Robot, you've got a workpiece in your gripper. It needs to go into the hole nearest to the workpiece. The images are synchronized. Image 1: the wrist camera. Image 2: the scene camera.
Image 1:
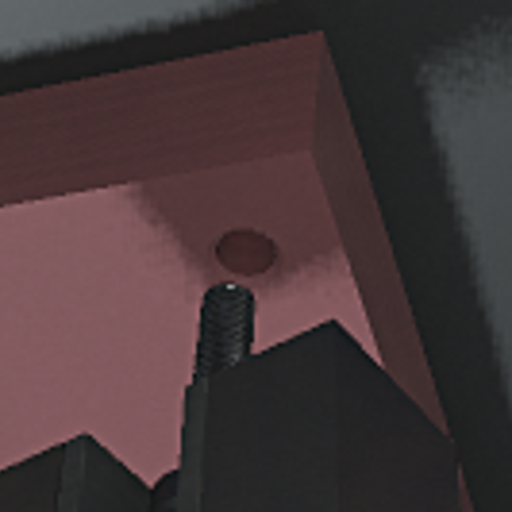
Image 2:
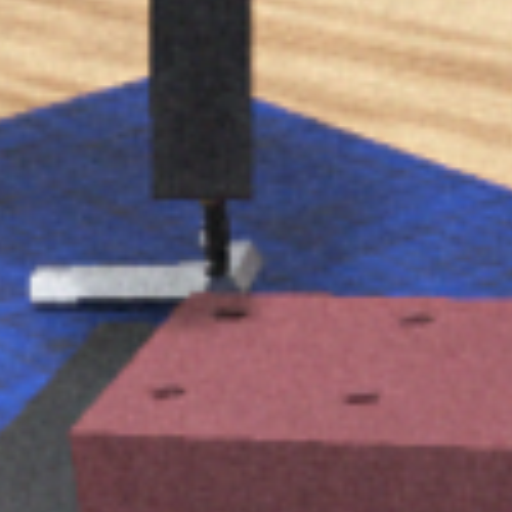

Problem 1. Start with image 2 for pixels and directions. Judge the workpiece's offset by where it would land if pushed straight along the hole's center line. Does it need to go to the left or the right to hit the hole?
right

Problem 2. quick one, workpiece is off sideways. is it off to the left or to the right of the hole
to the left

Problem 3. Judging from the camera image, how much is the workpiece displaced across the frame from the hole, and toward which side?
2 mm toward the left

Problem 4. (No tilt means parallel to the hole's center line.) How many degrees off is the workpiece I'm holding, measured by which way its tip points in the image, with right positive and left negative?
-4°

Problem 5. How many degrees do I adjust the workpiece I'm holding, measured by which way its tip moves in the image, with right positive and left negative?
4°

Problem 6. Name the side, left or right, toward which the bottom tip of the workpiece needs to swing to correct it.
right
